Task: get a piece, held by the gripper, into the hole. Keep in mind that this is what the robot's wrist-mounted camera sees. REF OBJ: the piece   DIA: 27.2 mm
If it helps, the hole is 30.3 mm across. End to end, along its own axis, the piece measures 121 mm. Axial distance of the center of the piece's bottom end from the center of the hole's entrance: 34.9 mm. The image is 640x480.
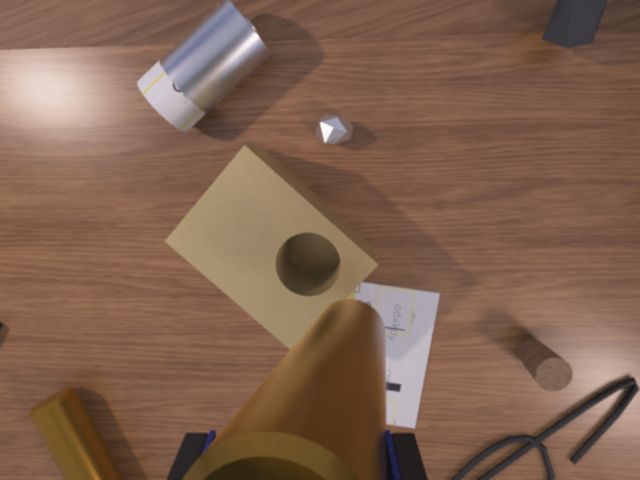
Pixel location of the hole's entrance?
(307, 264)
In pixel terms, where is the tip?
(350, 333)
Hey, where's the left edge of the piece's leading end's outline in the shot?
(321, 327)
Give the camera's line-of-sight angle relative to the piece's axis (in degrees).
13°
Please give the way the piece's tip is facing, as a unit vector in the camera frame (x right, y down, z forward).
[0.15, 0.00, 0.99]
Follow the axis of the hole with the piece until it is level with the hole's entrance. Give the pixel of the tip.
(350, 305)
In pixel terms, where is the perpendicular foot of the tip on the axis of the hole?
(299, 284)
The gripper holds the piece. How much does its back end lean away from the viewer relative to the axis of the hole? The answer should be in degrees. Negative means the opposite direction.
-8
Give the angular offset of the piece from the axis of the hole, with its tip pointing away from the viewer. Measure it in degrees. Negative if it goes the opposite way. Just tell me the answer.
8
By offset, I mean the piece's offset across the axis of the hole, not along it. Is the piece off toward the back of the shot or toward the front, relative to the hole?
Toward the back
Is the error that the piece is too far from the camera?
Yes
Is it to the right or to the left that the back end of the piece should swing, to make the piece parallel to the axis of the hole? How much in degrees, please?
right, 6°
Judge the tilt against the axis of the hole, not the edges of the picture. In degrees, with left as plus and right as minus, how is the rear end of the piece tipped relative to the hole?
+6°
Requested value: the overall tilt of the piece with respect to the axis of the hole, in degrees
10°
